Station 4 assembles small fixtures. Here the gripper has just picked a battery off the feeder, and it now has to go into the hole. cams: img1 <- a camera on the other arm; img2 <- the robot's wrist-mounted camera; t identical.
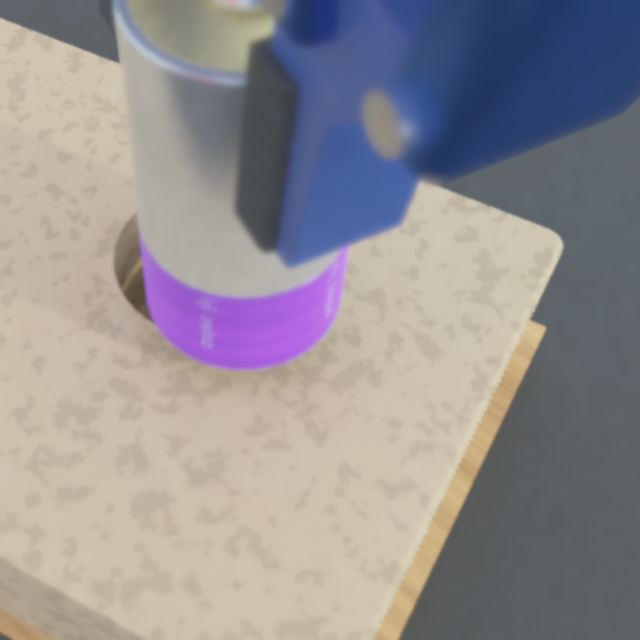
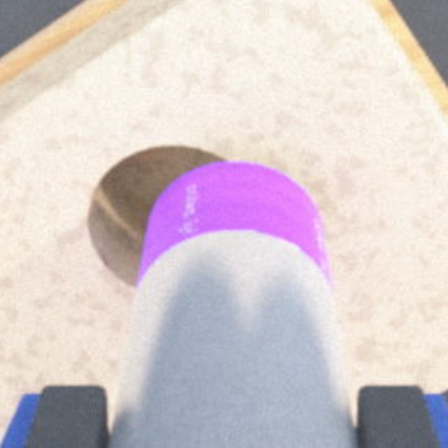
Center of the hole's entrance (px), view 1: [208, 258]
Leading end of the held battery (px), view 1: [243, 288]
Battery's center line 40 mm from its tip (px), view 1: [247, 61]
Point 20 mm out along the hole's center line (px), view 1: [211, 160]
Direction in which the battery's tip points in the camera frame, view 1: [0.08, 0.51, 0.86]
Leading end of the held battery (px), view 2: [235, 236]
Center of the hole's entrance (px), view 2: [174, 223]
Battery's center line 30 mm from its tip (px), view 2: [233, 402]
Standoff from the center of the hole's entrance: 4 mm
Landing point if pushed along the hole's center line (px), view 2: [235, 221]
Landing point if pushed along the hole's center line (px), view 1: [241, 305]
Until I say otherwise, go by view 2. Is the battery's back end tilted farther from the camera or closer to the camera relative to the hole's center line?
Farther
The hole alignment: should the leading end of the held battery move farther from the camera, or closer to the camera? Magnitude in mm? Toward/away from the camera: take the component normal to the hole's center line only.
Farther, 1 mm
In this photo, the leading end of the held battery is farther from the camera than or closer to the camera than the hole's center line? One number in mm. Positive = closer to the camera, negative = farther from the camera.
1
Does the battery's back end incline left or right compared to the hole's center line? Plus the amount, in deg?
0°
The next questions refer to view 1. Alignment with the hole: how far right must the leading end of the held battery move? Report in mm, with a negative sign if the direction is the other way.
-5
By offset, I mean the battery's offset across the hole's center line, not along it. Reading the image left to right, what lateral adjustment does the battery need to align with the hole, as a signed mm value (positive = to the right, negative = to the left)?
-5 mm
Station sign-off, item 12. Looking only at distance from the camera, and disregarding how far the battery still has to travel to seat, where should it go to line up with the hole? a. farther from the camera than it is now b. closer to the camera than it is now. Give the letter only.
a
